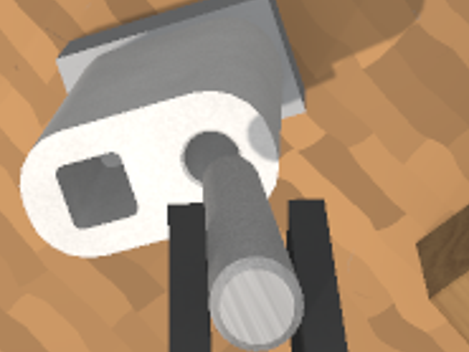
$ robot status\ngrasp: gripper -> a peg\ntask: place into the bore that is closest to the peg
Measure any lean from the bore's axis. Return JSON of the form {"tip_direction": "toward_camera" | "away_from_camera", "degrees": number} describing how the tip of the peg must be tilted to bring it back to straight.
{"tip_direction": "toward_camera", "degrees": 12.9}
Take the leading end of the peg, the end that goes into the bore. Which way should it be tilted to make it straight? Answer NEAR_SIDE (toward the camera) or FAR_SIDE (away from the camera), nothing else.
NEAR_SIDE
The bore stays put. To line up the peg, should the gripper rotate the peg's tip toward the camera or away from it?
Rotate the tip 12.9° toward the camera.
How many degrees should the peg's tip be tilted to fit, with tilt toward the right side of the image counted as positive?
3.3°
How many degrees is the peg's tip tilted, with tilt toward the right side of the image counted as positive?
-3.3°
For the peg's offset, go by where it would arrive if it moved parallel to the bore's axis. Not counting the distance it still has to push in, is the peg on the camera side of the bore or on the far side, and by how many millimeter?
On the camera side, 1.8 mm.
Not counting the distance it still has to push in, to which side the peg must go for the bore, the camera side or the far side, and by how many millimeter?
To the far side, 1.8 mm.
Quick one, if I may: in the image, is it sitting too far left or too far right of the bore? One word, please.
right
